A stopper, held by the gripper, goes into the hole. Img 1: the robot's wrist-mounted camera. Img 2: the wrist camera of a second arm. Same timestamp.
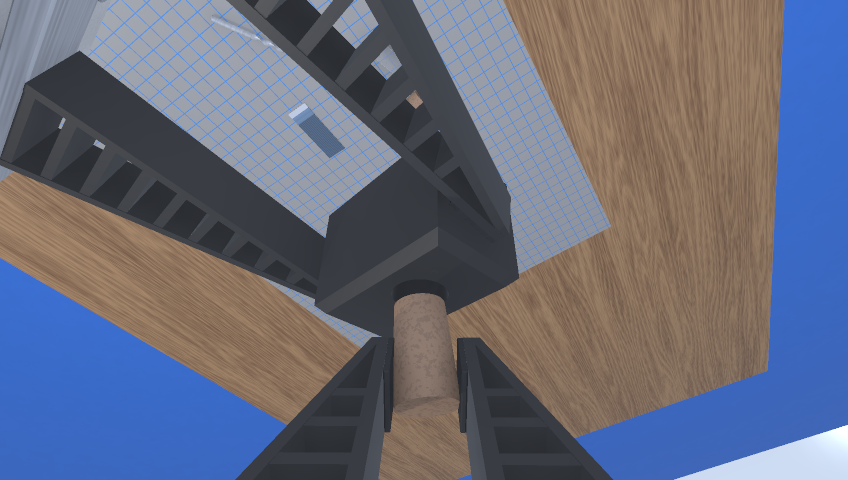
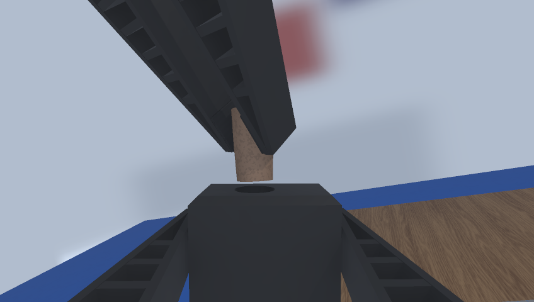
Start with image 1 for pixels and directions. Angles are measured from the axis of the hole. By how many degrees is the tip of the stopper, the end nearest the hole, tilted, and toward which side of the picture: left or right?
5° to the left
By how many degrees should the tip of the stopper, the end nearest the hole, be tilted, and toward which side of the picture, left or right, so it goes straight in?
5° to the right
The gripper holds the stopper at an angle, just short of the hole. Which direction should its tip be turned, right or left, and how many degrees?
Right, 5 degrees
